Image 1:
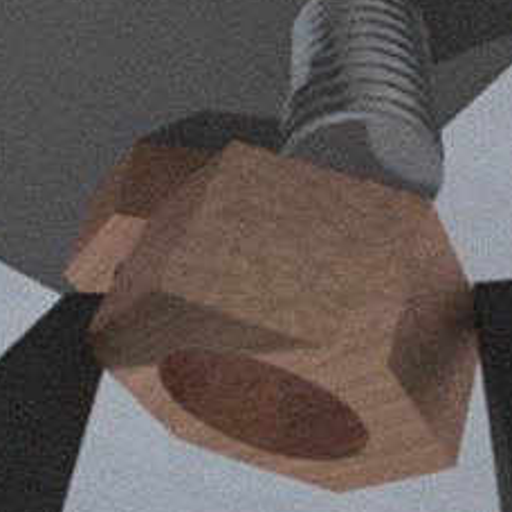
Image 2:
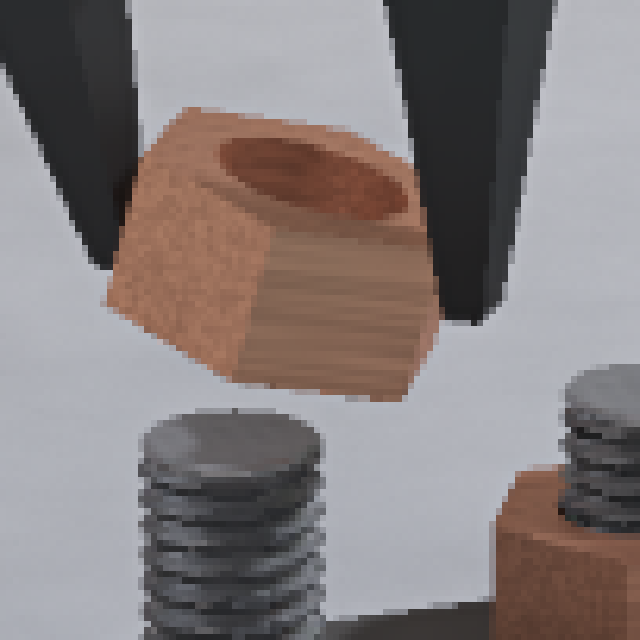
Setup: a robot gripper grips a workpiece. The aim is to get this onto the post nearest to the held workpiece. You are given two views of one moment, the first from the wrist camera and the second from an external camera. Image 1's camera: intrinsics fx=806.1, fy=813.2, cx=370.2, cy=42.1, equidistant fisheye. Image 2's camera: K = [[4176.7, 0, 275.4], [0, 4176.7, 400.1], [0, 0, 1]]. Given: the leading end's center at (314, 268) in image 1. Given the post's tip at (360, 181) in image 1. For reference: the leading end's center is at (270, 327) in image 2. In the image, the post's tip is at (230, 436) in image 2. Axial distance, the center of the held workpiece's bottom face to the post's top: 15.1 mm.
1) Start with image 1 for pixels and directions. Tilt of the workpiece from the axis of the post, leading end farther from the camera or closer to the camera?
closer

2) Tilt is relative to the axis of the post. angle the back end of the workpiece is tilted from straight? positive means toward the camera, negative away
-5.8°

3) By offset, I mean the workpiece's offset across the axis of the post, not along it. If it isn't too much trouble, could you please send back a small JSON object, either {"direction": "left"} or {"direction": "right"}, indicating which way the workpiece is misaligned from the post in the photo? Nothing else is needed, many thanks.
{"direction": "left"}

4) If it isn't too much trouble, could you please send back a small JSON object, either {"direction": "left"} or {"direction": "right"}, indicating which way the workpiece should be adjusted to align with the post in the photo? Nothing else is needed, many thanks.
{"direction": "right"}

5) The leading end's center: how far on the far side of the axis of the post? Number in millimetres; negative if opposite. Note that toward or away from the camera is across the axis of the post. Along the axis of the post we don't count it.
1
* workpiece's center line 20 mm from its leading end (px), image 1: (262, 407)
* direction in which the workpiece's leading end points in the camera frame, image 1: [0.25, -0.60, 0.76]
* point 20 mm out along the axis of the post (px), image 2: (228, 284)
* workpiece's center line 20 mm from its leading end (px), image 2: (312, 180)
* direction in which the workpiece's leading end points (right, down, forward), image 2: [-0.25, 0.89, 0.37]
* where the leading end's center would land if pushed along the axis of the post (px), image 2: (272, 442)
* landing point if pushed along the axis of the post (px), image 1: (318, 185)
